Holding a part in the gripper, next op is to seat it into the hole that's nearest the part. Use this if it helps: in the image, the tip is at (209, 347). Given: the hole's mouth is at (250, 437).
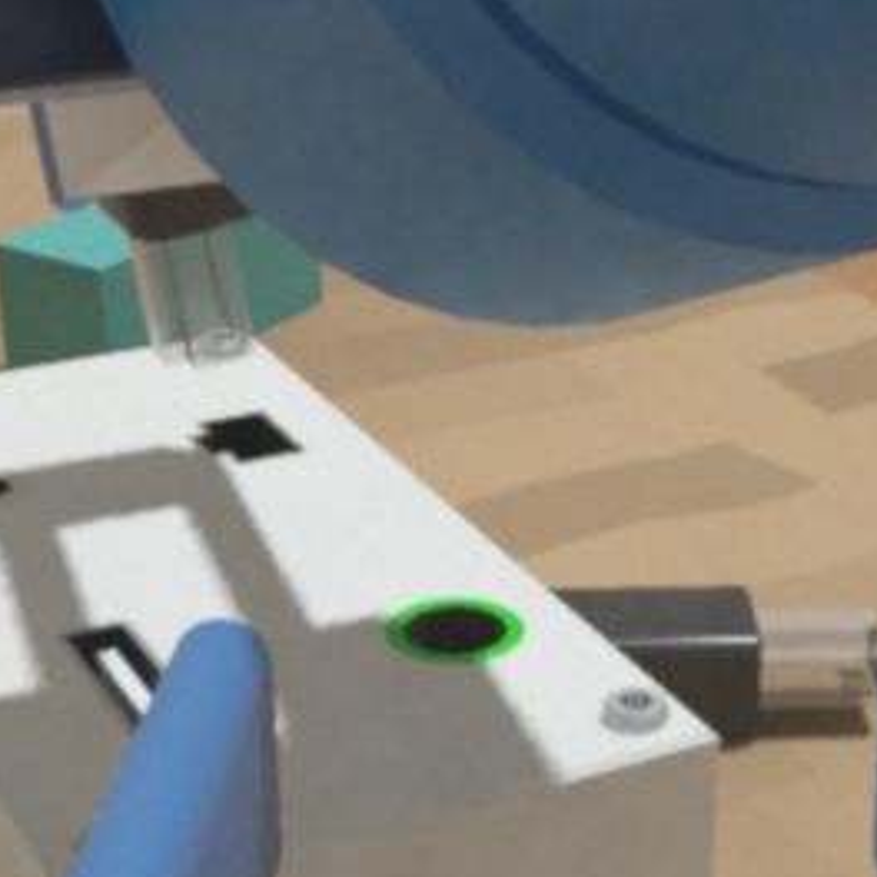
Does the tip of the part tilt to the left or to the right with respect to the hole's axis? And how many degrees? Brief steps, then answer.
Tip at (209, 347)
10 mm back along its center line: (190, 258)
If it were straight, that would be at (202, 256)
The difference has a component of 11.7 px to the left
At about 9.76 px/mm, that's 11.7 / 9.76 = 1.2 mm
Its tail end leans asin(1.2 / 10) = 7° that way, so its tip points to the right
Answer: Right, 7°
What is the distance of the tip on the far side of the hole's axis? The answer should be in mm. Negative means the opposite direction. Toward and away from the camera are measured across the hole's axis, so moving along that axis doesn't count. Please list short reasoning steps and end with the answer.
Tip at (209, 347), hole at (250, 437)
Gap along the axis ≈ 13.7 mm
Pushed straight in, it lands at (218, 465)
Its miss has a component of 26.2 px nearer to the camera
Scale that way ≈ 3.64 px/mm
Offset = 26.2 / 3.64 = 7.2 mm
Answer: -7.2
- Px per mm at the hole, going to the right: 9.0
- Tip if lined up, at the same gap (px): (242, 321)
